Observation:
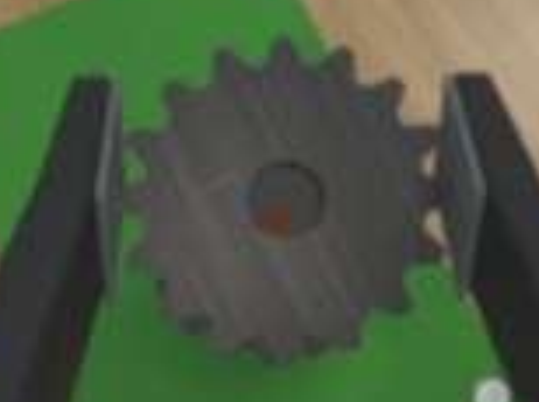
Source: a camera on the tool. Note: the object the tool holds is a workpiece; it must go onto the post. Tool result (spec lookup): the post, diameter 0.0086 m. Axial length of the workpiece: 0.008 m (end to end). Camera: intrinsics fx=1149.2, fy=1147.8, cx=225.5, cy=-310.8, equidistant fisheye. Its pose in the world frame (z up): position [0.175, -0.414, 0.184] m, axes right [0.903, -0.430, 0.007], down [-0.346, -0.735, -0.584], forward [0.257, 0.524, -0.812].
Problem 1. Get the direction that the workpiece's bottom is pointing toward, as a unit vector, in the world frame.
[0.06, 0.12, -0.99]
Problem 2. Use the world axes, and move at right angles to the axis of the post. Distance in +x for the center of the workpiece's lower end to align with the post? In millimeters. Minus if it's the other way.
1.4
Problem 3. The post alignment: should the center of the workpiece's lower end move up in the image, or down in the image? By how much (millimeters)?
1.1 mm up
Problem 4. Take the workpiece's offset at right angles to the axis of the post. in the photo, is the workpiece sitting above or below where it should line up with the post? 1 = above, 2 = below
2
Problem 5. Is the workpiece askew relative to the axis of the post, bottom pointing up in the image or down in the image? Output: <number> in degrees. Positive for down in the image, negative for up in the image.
-8
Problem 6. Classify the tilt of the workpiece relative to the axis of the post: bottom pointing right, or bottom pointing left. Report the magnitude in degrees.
0°
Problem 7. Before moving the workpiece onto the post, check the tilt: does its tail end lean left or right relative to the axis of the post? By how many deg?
0°
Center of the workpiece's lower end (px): (282, 202)
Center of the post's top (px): (277, 231)
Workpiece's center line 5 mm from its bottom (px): (284, 200)
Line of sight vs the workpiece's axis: 4°
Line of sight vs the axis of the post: 9°
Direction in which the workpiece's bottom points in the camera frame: [0.00, 0.47, 0.88]
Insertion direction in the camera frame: [-0.01, 0.58, 0.81]
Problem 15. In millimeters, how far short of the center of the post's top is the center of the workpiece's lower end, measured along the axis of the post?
Hard to tell from nearly end-on: roughly 18 to 37 mm. A side view would settle it.
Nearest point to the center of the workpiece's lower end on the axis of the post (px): (289, 194)
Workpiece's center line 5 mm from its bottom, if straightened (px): (284, 195)
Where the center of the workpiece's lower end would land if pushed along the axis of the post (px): (270, 238)
